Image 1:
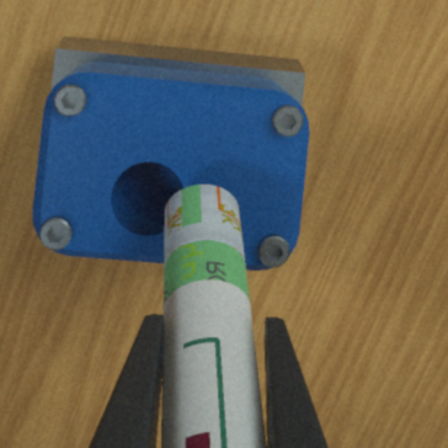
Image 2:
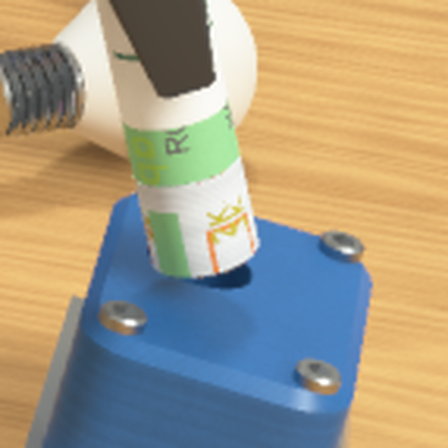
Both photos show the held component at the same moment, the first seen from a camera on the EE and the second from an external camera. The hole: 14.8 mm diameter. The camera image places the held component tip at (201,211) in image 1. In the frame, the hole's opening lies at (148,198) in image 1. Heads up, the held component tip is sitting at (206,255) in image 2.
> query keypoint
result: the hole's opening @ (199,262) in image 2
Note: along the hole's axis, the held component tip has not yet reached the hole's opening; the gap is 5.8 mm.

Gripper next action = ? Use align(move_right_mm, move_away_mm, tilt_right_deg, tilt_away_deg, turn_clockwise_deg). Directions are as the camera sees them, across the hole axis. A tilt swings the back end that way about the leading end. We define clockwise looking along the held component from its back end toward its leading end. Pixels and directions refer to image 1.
align(-10.5, -1.0, 1, -27, 0)
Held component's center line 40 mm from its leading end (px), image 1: (212,428)
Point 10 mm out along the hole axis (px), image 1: (146,215)
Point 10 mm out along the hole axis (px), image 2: (219,196)
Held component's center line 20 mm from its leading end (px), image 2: (176,118)
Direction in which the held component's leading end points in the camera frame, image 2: [0.20, 0.93, 0.29]
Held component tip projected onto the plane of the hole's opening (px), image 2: (194,294)
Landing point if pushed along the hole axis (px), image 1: (200,201)
